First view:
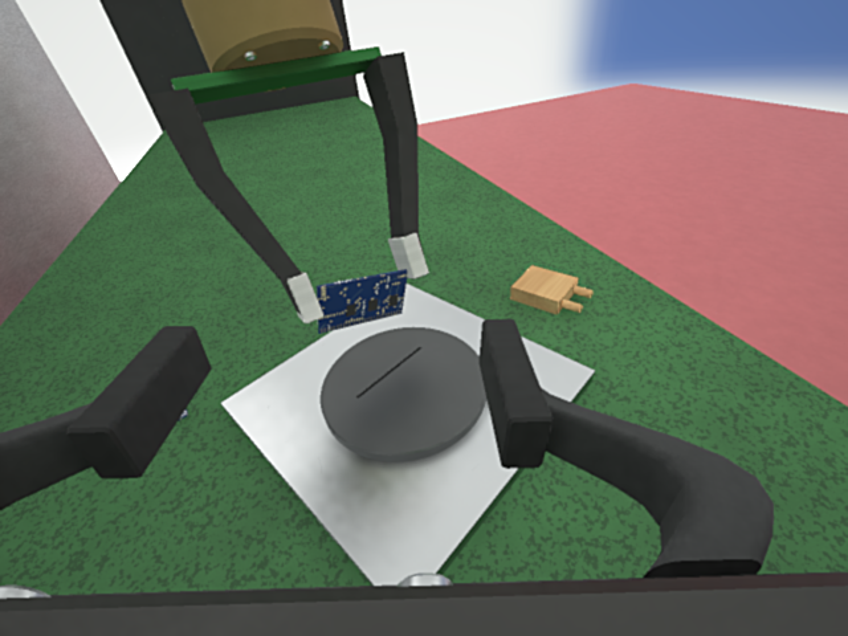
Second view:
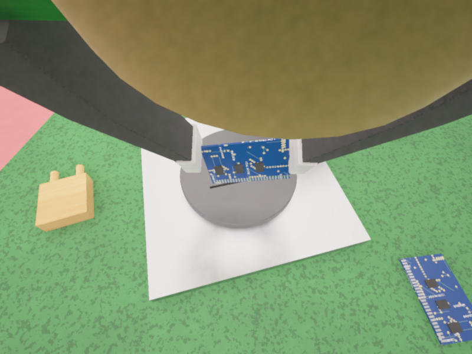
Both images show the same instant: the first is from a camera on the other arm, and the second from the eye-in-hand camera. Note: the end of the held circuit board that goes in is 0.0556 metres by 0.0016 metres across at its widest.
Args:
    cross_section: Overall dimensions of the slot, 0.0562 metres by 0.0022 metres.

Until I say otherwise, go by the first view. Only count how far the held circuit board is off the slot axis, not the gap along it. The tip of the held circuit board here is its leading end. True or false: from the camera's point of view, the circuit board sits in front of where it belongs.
False
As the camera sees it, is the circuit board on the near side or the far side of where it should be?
the far side
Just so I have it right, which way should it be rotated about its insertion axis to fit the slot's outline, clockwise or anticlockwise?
Anticlockwise
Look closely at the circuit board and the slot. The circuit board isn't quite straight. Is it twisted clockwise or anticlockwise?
clockwise
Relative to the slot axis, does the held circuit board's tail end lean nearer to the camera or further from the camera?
Nearer
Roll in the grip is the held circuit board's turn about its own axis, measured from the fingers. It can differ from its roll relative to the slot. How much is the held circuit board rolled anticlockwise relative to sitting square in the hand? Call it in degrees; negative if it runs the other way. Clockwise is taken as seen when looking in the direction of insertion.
-3
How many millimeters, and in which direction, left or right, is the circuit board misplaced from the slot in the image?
10.7 mm, left
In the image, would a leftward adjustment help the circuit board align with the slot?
No
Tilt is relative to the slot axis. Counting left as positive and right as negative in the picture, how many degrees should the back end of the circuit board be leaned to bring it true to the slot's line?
13°
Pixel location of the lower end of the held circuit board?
(362, 322)
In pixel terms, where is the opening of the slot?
(390, 370)
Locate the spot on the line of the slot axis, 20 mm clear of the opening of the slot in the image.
(385, 348)
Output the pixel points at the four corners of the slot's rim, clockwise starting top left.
(356, 396), (419, 346), (421, 348), (358, 398)
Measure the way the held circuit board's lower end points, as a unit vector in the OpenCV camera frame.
[-0.15, 0.74, 0.65]
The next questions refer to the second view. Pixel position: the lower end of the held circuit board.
(250, 180)
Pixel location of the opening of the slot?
(241, 180)
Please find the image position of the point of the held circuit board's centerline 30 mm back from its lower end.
(244, 148)
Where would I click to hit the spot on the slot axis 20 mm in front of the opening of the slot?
(242, 167)
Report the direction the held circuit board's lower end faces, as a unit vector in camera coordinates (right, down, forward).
[0.17, 0.68, 0.71]
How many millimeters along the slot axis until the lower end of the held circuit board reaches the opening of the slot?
30.5 mm
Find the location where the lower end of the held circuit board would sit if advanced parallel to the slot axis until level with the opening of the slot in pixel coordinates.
(248, 200)
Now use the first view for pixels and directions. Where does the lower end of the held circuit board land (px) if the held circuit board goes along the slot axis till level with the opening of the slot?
(370, 357)
